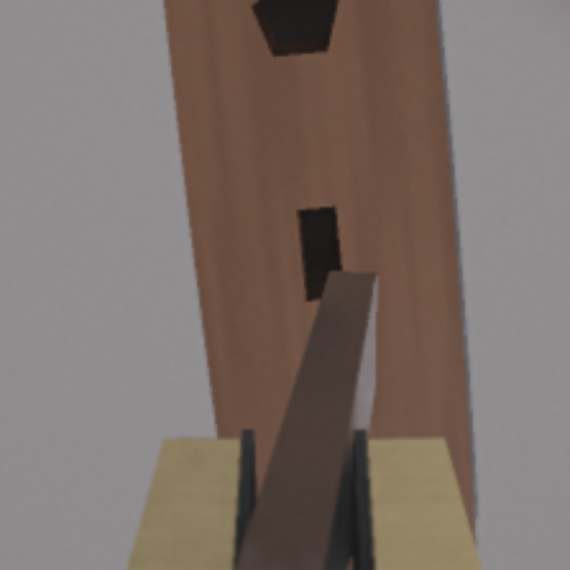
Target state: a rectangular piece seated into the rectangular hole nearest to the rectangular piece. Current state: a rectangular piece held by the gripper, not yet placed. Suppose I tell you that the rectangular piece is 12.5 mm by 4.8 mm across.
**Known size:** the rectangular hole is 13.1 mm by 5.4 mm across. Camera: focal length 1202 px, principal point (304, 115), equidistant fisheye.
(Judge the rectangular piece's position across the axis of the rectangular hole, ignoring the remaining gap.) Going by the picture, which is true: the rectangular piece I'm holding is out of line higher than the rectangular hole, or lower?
higher
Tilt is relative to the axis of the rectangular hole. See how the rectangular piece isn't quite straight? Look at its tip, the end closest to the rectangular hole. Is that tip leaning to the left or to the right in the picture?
Right
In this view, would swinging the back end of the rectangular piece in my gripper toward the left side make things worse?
Yes
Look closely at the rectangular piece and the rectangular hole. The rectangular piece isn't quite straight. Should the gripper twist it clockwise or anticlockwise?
anticlockwise
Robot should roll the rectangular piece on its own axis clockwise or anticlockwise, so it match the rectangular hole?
anticlockwise
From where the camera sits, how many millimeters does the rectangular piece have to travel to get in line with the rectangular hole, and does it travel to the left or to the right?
3.2 mm, to the left
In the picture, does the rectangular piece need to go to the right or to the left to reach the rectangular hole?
It needs to go to the left.
